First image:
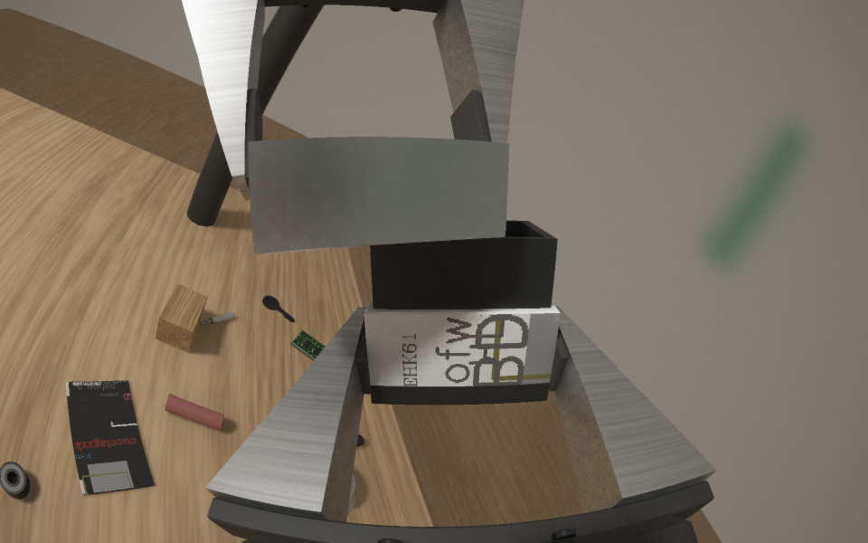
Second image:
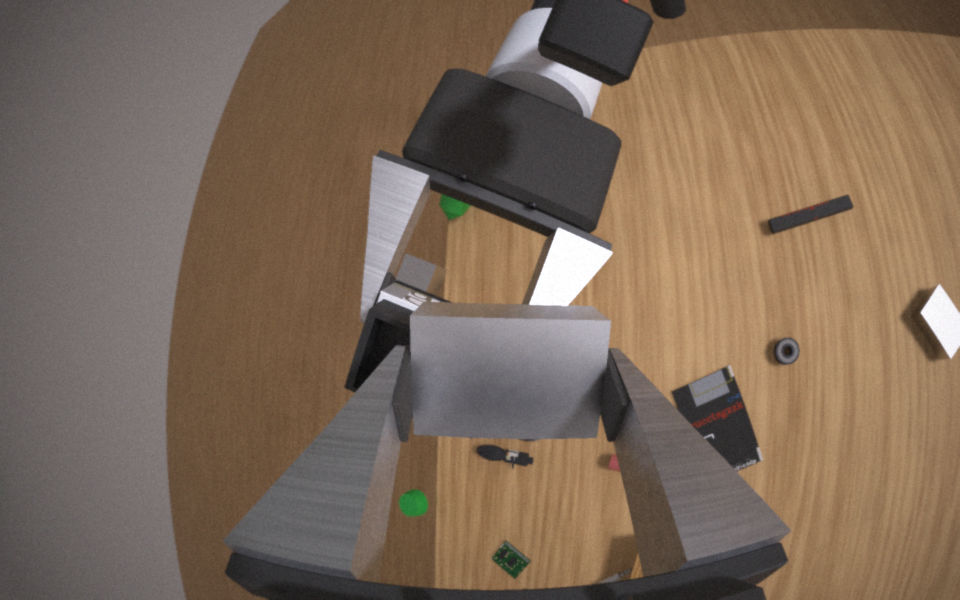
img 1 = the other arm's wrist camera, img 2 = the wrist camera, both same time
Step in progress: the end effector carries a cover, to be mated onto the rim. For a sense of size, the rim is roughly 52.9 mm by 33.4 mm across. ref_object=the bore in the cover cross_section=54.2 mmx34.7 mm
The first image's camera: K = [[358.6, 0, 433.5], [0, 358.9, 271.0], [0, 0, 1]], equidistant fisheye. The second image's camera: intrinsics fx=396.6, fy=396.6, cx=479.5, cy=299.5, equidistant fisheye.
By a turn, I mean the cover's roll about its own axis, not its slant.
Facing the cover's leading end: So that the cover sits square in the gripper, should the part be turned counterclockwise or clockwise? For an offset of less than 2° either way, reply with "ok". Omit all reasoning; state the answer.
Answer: ok
